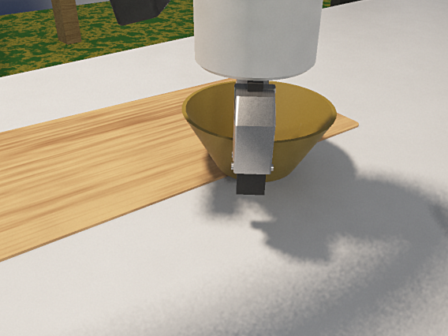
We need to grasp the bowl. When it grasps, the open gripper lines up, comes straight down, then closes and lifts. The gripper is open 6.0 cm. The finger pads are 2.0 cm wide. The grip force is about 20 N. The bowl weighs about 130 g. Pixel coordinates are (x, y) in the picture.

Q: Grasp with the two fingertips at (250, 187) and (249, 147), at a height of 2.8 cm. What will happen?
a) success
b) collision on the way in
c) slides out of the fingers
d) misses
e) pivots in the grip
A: e
